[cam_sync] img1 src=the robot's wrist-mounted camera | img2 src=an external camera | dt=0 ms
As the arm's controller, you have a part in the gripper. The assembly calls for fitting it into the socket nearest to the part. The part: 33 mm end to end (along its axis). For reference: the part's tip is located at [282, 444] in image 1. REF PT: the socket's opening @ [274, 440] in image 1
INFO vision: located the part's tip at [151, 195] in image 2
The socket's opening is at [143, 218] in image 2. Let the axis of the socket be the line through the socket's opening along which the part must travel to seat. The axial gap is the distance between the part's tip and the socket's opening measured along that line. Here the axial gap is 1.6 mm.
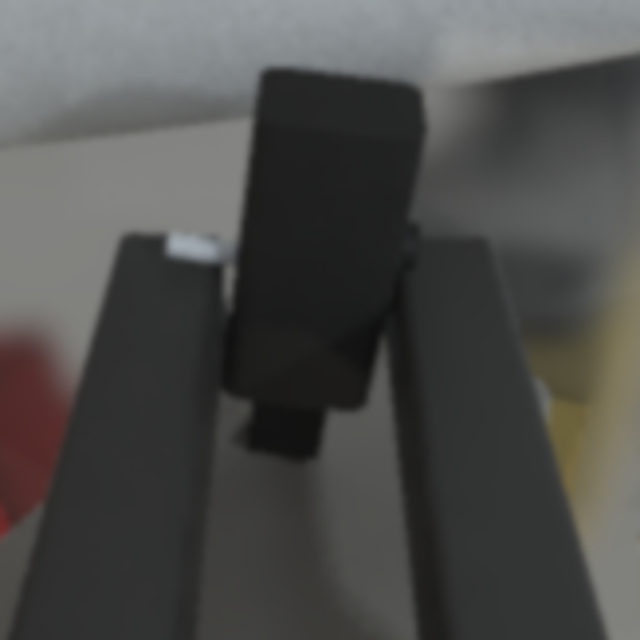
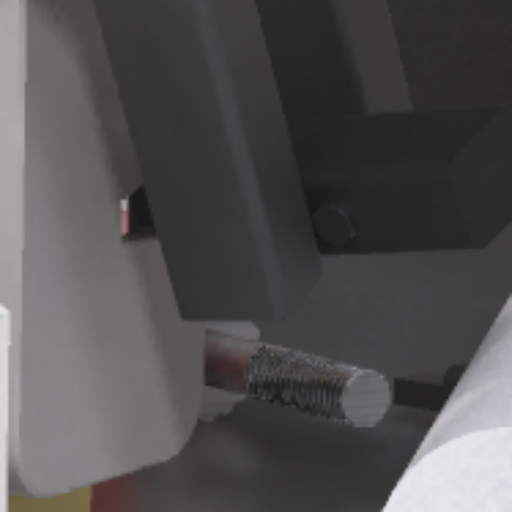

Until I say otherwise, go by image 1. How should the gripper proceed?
Swing the part's back end 5° left and 10° to the far side, pivoting on its tip. Roll it 23° clockwise, as seen from its back end. Shift the part 0.7 mm left and 2.6 mm to the far side. Then slide it straight in.
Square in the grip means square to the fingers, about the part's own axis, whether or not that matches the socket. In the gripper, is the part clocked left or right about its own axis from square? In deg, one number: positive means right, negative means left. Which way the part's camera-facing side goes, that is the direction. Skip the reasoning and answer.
-2
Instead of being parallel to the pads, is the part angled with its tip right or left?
Left
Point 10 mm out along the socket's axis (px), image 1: [278, 341]
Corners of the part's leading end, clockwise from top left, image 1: [247, 428], [318, 436], [318, 461], [245, 452]
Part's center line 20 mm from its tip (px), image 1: [315, 254]
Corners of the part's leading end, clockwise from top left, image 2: [126, 197], [164, 163], [174, 194], [137, 228]
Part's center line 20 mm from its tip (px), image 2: [357, 184]
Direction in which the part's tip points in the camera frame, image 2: [-0.73, -0.01, 0.68]
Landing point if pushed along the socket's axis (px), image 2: [133, 194]
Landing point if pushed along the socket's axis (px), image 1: [281, 459]
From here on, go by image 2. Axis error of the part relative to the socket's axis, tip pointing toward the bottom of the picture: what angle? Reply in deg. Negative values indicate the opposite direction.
6
